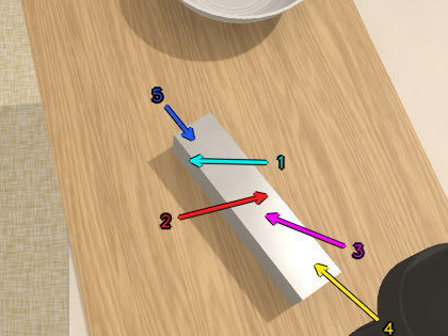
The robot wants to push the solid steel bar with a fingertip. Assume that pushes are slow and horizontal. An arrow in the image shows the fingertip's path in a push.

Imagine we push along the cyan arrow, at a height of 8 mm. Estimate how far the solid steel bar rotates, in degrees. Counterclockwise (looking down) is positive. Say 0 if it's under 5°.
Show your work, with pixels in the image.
The push goes from (265, 162) to (191, 160).
In the image, it goes mostly left.
The center of mass is at (249, 206).
The push's line passes above the center of mass.
Pushing left, above the center of mass, turns it counterclockwise.
Answer: 23
